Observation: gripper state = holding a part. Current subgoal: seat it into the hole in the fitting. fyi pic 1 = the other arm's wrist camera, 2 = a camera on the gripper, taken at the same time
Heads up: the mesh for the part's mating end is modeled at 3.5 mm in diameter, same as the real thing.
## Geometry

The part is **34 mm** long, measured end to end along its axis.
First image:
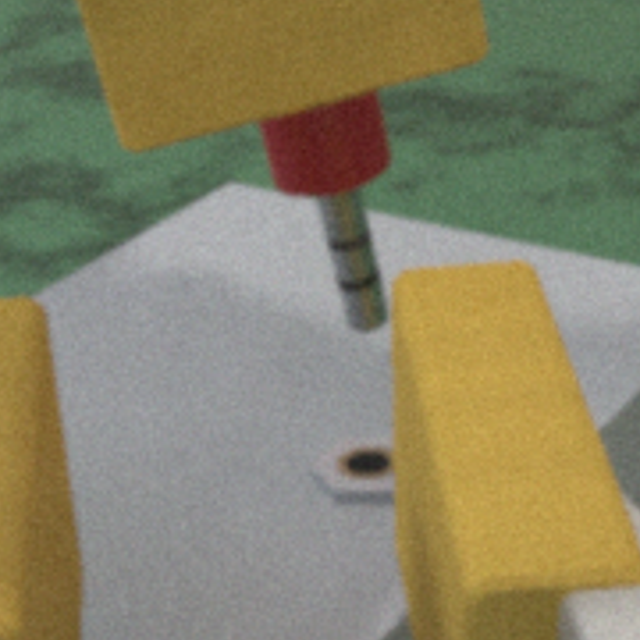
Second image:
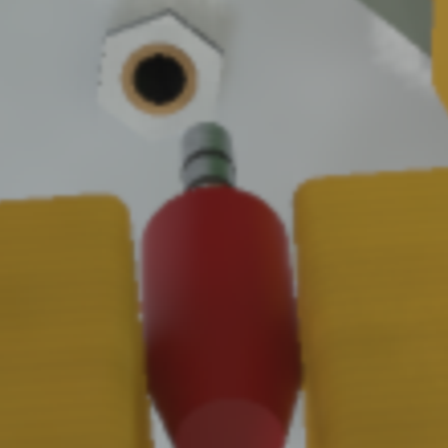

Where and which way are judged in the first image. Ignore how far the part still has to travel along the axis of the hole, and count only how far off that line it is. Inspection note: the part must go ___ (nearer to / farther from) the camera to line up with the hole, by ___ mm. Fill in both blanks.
Farther from, 3 mm
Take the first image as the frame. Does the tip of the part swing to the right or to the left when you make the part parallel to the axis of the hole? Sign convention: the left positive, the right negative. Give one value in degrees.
+8.3
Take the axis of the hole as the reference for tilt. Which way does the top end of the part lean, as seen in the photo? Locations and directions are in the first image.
Left
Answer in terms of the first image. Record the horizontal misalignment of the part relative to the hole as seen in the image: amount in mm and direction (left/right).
1 mm right
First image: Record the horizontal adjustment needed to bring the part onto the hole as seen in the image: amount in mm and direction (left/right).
1 mm left
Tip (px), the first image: [369, 325]
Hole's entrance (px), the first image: [368, 463]
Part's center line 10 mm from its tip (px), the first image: [343, 215]
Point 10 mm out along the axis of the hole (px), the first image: [361, 360]
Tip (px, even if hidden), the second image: [206, 141]
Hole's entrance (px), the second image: [159, 79]
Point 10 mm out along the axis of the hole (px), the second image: [155, 125]
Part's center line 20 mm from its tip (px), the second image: [219, 302]
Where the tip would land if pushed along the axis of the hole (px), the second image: [207, 70]
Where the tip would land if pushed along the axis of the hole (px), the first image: [380, 483]
